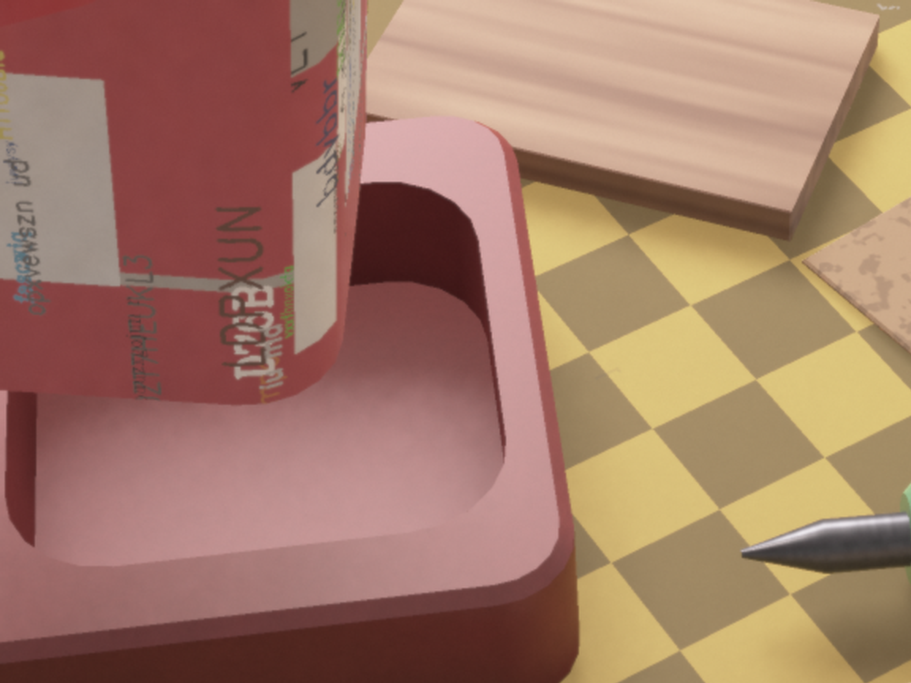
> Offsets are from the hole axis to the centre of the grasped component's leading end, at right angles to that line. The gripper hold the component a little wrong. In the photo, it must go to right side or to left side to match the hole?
Right side
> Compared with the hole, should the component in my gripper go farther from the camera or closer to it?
It should go farther from the camera.
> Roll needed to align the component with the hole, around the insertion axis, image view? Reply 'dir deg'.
ccw 8
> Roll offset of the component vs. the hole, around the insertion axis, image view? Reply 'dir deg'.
cw 8
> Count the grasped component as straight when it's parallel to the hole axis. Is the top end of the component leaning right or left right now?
Right
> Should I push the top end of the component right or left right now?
Left
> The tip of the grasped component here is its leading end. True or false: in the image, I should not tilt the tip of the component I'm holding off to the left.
True
